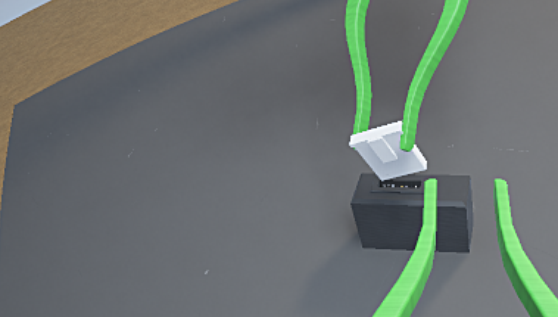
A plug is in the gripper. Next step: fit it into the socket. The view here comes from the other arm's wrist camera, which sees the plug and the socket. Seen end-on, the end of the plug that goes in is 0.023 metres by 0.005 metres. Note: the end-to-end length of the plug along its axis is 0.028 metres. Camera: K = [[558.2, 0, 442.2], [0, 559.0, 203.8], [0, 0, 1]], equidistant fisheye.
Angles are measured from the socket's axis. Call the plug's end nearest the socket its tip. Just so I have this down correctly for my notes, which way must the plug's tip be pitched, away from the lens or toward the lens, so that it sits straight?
Toward

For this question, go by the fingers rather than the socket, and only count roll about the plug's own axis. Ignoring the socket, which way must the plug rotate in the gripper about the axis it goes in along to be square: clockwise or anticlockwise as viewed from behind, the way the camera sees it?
clockwise

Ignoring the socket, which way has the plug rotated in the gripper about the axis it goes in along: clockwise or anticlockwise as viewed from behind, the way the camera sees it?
anticlockwise

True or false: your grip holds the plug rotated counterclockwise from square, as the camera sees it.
True

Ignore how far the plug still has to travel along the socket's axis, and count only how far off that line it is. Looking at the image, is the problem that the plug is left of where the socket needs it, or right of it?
It's right of it.

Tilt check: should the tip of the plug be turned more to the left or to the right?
left

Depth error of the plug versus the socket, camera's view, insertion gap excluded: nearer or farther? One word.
nearer

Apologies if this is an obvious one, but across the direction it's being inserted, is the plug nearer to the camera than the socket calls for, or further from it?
nearer

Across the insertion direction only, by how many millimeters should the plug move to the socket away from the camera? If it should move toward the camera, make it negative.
+29 mm
